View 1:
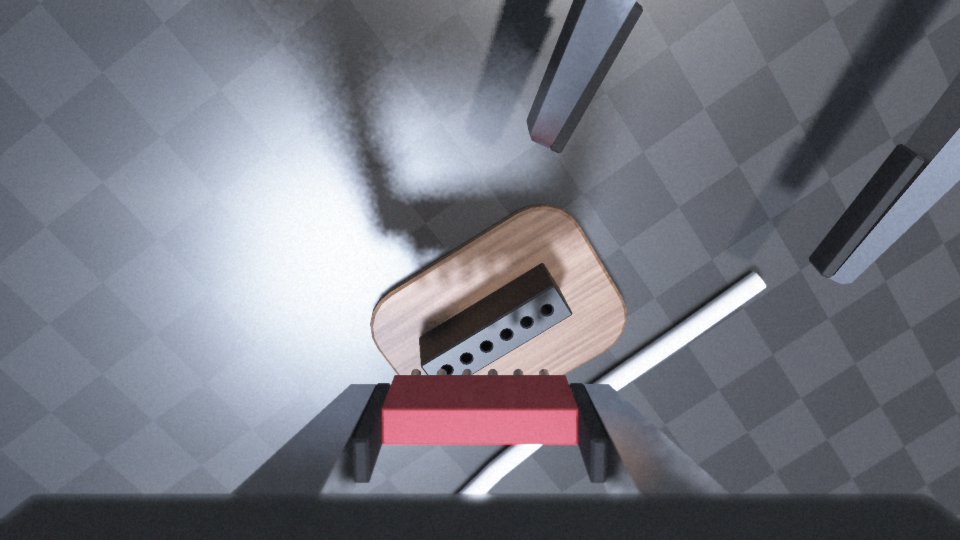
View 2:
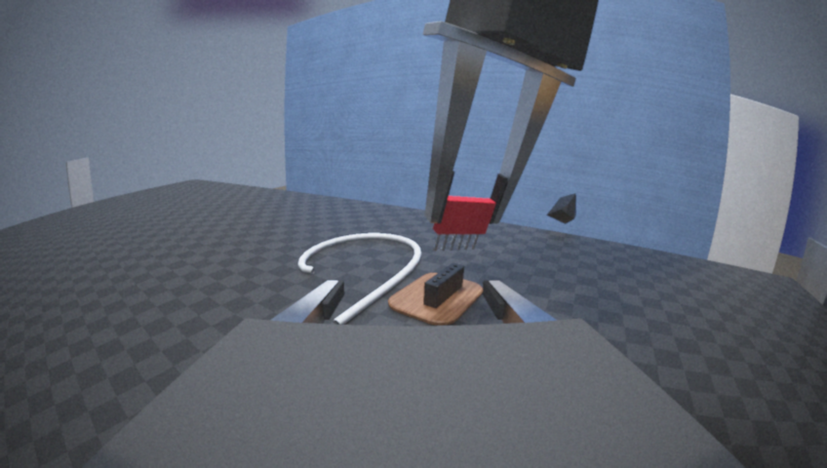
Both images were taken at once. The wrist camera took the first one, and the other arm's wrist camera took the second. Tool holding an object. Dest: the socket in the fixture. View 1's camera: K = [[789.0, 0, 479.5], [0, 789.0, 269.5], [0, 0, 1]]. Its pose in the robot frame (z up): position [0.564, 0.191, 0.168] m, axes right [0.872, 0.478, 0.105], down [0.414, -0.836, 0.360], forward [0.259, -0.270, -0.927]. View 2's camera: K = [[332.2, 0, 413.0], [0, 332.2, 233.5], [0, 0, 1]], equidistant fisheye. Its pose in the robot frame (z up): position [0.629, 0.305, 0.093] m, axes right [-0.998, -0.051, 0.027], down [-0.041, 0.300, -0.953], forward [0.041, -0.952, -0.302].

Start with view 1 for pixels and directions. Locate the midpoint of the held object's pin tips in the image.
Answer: [479, 373]
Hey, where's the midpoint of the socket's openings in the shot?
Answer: [496, 340]
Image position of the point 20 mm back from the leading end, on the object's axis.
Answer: [479, 405]
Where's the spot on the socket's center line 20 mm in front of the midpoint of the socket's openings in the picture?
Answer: [509, 386]
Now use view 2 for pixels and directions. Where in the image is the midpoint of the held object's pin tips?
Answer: [454, 249]
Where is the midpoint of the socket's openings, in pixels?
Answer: [445, 273]
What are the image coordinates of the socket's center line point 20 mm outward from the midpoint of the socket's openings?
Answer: [447, 239]
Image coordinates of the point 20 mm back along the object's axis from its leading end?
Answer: [464, 217]
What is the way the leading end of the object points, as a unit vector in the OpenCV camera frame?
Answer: [-0.21, 0.87, 0.44]
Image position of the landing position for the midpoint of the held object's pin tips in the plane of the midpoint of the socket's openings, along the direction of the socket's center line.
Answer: [452, 271]
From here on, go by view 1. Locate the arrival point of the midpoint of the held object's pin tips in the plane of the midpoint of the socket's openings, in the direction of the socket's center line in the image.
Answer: [473, 343]
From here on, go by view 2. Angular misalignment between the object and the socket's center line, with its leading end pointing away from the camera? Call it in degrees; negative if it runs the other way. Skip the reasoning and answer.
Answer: 7
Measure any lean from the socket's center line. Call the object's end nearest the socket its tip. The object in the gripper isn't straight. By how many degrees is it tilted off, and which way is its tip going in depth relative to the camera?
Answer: 7°, tip away from the camera
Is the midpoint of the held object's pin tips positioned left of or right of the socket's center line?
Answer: right
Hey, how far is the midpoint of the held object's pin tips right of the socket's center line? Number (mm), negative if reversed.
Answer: 3.9
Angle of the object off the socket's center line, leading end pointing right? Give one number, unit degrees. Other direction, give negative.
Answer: -12
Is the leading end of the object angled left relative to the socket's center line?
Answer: yes
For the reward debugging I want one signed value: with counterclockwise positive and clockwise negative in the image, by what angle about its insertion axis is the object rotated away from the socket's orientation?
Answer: -32°
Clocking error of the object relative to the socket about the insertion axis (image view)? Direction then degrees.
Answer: CW 32 deg
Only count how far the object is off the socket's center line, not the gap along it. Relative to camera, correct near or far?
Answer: Near
